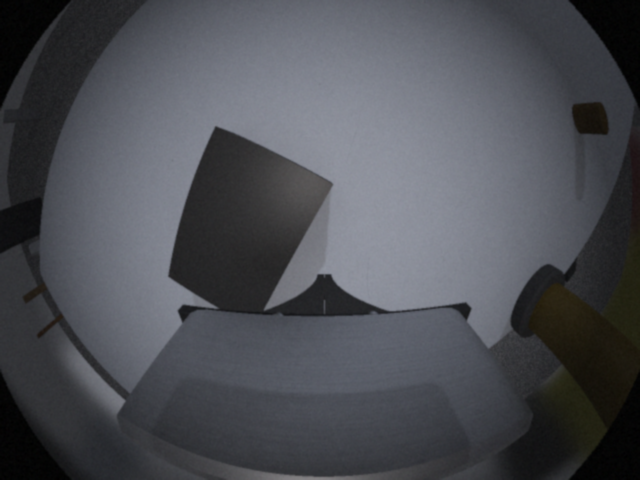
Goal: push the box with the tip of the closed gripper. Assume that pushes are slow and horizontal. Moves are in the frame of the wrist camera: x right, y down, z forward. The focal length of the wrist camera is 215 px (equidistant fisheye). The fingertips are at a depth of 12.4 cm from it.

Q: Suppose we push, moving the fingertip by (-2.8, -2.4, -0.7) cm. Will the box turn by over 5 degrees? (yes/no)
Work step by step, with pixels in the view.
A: The push goes from (324, 283) to (273, 241).
In the view, it goes mostly left.
The center of mass is at (239, 231). Projected to the push's height, it's at (235, 235).
The push's line passes above the center of mass.
Pushing left, above the center of mass, turns it counterclockwise.
Answer: yes

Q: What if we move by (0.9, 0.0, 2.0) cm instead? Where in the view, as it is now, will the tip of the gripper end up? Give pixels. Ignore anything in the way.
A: (336, 277)
